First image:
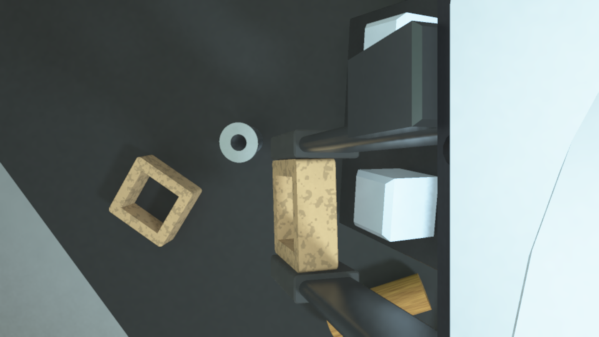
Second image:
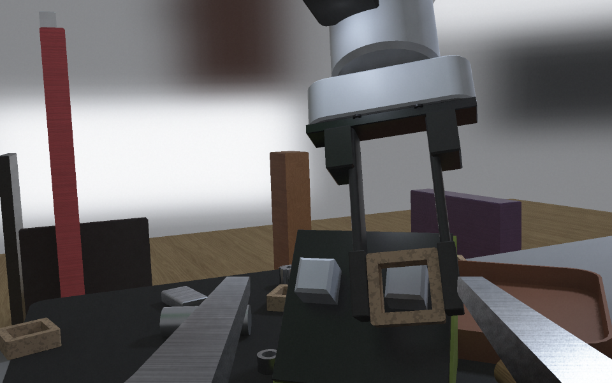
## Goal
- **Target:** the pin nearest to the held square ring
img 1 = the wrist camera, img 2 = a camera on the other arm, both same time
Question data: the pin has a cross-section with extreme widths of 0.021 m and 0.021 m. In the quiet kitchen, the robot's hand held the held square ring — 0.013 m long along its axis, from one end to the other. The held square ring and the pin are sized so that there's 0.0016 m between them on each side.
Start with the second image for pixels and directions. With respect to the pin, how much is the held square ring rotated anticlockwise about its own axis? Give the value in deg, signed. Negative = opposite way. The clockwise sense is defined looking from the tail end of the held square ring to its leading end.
8

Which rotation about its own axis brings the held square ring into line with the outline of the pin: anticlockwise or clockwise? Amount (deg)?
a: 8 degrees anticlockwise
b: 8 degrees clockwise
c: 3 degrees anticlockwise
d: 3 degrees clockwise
b

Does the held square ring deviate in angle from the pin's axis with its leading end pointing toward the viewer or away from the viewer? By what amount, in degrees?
Away, 10 degrees

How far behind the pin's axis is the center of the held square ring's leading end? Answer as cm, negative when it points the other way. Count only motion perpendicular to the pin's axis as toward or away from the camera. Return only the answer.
-1.12

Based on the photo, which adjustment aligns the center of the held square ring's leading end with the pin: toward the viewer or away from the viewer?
Away

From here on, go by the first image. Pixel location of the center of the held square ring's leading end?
(319,208)

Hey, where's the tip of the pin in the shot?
(368,204)

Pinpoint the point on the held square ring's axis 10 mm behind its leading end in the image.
(292,210)

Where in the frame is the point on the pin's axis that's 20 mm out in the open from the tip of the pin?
(317,207)

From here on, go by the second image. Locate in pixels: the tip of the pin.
(404,278)

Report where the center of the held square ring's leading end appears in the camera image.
(406,290)

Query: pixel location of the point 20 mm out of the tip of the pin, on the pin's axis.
(400,265)

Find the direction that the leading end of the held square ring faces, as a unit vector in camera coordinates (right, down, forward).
[0.26, 0.33, 0.91]

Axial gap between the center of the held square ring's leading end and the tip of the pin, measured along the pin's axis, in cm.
1.34 cm

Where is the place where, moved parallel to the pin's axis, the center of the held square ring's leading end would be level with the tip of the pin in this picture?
(409,298)

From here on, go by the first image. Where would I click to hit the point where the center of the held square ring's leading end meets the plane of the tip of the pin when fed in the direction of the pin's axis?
(351,206)

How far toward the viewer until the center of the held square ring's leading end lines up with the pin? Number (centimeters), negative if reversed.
1.13
